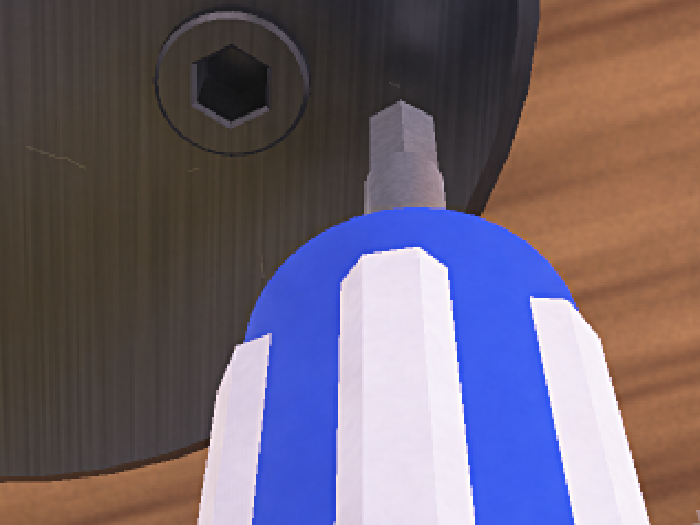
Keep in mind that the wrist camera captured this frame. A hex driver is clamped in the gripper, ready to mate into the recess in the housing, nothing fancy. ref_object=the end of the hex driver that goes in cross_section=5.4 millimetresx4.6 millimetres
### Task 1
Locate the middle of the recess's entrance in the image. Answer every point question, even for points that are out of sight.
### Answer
(231, 86)
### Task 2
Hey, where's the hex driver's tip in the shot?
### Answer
(401, 132)
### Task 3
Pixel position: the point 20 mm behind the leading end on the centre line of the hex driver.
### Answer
(408, 252)
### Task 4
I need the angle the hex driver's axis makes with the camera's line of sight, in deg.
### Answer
22
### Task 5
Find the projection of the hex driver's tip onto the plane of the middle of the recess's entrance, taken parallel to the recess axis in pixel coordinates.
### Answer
(402, 105)
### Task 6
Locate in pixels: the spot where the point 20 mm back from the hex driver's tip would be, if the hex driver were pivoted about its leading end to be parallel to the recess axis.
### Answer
(393, 257)
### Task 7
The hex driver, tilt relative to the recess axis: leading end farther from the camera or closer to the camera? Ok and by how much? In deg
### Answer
1° farther
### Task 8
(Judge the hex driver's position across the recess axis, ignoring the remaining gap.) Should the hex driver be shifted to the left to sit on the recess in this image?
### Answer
Yes
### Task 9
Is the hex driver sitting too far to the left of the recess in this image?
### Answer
No
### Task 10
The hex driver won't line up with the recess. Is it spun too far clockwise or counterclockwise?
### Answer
It's spun 3° too far counterclockwise.
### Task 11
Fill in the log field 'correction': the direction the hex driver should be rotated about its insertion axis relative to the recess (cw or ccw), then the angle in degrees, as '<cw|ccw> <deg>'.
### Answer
cw 3
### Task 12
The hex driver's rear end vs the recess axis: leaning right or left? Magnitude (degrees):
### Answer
2° right
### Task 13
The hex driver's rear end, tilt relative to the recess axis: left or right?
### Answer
right
